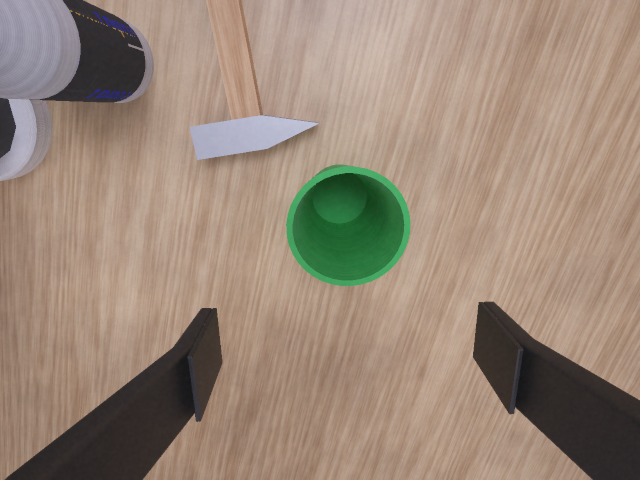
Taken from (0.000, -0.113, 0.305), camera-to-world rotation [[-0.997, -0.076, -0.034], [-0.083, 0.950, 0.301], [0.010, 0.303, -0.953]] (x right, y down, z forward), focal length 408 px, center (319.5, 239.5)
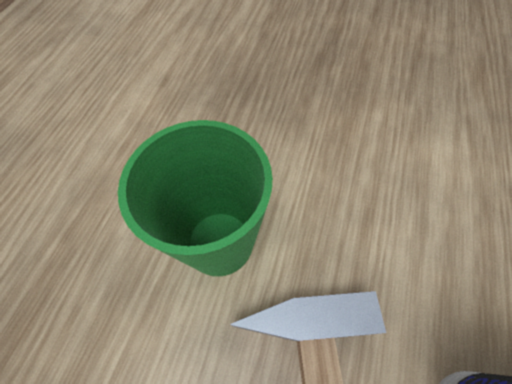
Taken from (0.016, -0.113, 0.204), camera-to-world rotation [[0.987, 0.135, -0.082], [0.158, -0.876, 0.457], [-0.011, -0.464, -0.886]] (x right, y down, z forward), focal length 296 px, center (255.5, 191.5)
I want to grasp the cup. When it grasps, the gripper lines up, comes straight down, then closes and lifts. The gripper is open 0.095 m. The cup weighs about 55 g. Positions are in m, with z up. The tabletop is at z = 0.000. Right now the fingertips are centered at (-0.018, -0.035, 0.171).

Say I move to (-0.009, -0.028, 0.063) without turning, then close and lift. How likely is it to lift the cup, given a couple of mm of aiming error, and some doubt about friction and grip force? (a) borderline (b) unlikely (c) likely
a

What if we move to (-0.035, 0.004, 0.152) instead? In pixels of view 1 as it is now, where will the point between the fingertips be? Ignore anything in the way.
(373, 390)

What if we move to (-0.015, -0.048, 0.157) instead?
(342, 285)

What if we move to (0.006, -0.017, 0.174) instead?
(281, 375)

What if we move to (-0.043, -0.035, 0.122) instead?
(392, 284)
